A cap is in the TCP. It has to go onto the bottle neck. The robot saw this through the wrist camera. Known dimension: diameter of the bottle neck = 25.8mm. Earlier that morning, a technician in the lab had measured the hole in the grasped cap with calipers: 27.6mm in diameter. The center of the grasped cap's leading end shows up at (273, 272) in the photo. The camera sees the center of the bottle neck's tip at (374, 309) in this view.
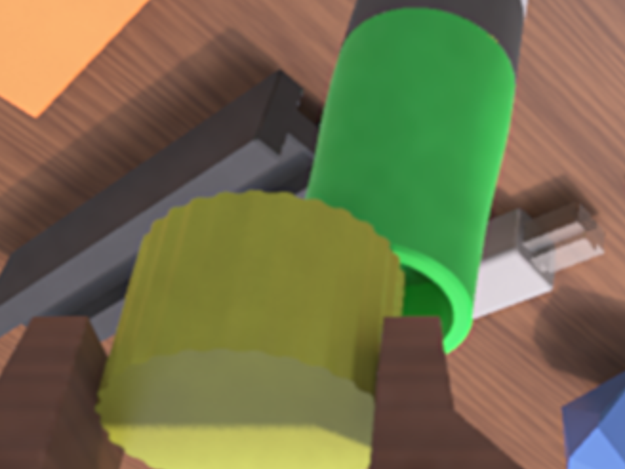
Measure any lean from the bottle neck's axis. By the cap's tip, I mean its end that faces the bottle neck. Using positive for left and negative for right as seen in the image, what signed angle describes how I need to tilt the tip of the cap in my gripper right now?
-6°
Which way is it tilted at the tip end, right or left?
left
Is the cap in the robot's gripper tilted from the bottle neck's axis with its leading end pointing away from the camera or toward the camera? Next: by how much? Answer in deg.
toward, 4°
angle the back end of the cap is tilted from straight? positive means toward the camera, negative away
-4°
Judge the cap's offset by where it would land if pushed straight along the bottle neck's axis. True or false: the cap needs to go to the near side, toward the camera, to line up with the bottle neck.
False
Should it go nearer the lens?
No
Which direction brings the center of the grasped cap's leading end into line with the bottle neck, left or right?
right
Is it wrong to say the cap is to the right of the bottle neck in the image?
Yes
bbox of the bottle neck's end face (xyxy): [281, 246, 467, 366]
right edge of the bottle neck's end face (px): (465, 331)
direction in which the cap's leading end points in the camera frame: [0.00, -0.72, 0.70]
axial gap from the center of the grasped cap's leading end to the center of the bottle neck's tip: 5.9 mm
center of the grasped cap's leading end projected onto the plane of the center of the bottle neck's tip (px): (285, 236)
